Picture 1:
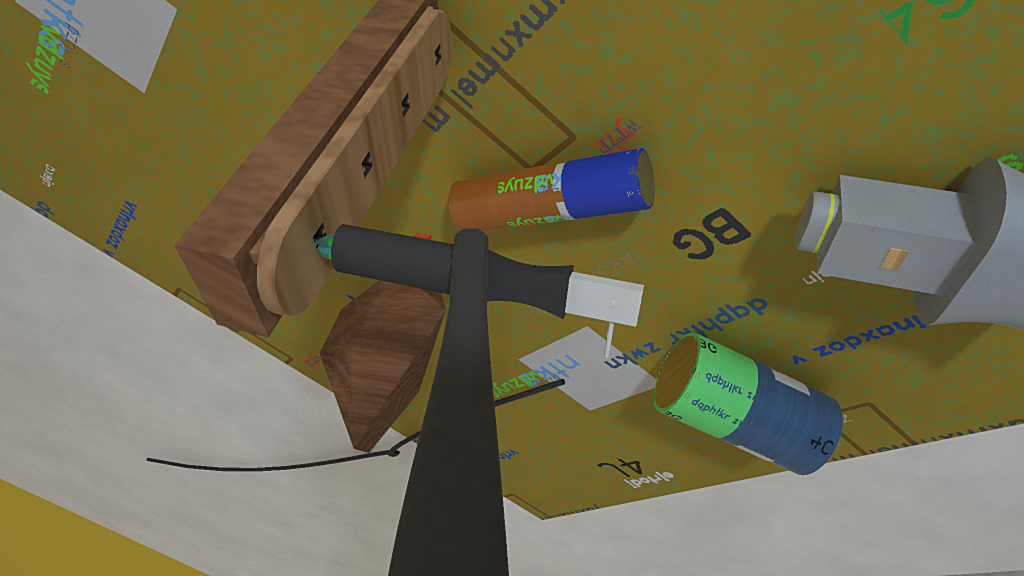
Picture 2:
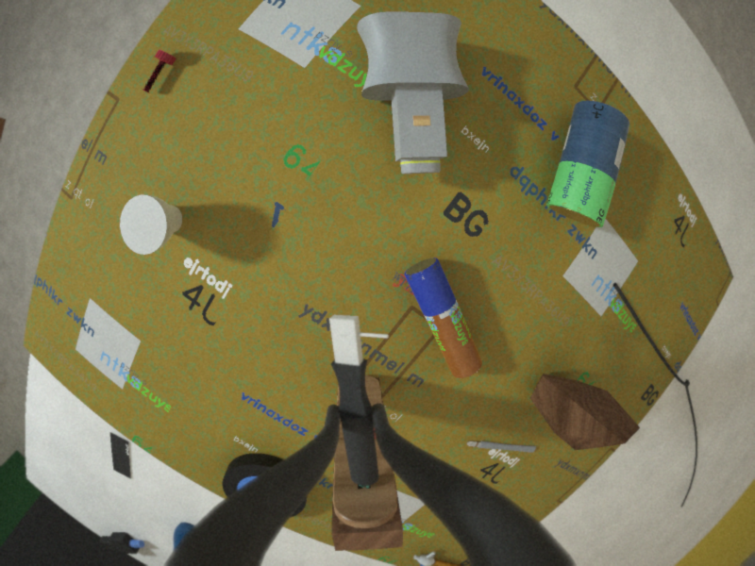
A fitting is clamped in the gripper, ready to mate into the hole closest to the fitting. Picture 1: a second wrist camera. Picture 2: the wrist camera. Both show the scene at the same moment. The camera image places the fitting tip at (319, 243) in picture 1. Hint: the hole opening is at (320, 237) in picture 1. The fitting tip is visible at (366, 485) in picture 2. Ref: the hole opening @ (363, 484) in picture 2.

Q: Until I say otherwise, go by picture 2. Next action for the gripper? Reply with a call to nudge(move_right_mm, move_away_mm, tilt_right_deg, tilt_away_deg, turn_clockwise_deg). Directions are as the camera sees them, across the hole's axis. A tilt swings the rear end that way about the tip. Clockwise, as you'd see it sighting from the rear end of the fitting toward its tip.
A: nudge(-0.7, 1.1, 3, 0, -24)
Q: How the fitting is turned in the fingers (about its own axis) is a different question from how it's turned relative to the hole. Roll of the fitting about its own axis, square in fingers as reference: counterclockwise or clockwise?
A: Clockwise
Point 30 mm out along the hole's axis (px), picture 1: (460, 268)
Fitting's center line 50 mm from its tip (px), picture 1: (559, 290)
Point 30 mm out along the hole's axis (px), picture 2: (359, 420)
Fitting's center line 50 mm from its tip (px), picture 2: (349, 367)
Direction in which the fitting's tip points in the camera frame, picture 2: [0.08, 0.96, 0.27]
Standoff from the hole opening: 0.0 cm
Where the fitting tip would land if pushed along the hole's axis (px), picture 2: (366, 486)
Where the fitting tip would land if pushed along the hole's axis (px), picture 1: (318, 243)
